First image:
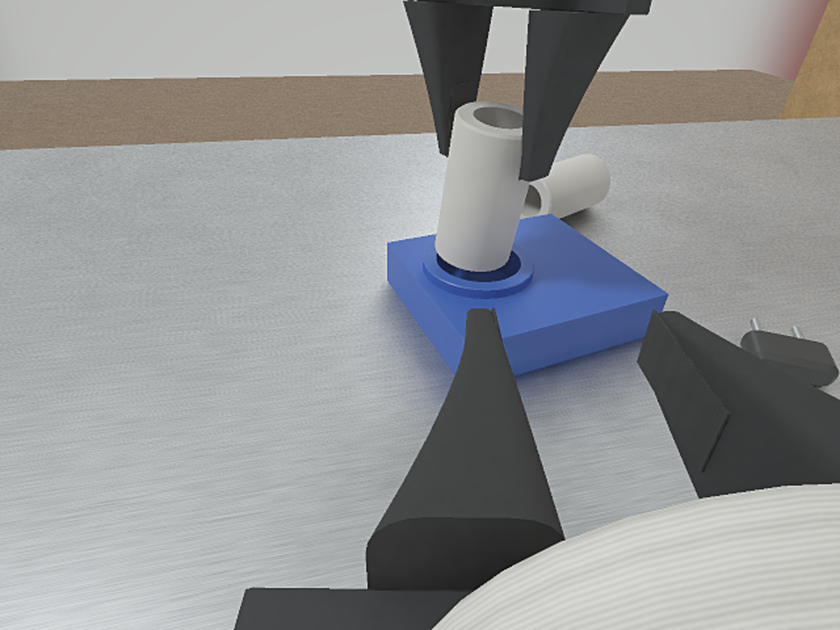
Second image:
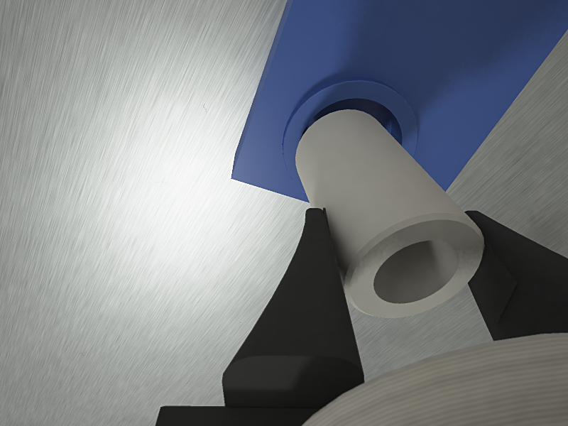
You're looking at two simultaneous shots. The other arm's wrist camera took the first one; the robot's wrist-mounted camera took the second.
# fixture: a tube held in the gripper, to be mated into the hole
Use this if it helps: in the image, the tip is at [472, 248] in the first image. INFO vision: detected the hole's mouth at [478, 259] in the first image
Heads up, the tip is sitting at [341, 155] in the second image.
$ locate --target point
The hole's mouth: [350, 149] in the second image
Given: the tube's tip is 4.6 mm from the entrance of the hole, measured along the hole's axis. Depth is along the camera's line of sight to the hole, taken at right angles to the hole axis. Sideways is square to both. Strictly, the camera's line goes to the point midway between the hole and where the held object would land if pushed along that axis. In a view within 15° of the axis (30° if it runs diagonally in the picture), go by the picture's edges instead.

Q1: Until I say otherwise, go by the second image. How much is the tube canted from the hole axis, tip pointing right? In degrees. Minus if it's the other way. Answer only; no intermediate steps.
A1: -6.3

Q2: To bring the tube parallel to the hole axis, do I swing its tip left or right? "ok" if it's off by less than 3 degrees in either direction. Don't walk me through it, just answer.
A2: Right

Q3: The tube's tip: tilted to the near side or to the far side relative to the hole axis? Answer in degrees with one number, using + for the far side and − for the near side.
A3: -4.3

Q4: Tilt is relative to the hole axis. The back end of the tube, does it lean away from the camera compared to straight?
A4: Yes
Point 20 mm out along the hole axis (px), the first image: [482, 224]
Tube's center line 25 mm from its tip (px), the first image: [481, 206]
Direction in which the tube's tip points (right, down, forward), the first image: [-0.11, 0.74, 0.67]
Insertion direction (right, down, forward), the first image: [-0.03, 0.81, 0.59]
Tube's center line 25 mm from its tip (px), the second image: [361, 187]
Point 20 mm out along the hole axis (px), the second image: [360, 172]
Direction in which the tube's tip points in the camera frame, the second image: [-0.17, -0.59, 0.79]
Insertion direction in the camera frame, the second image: [-0.04, -0.58, 0.81]
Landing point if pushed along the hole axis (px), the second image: [339, 150]
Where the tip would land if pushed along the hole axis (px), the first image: [471, 256]
